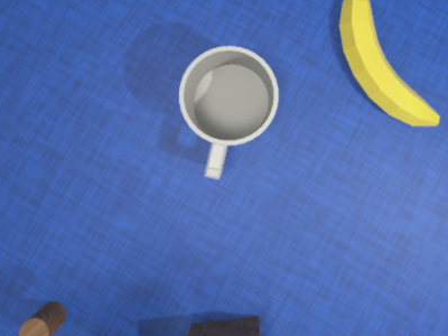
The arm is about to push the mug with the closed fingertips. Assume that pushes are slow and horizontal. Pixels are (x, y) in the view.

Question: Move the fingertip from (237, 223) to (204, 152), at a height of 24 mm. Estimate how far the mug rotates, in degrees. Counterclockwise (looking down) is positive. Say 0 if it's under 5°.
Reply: -16
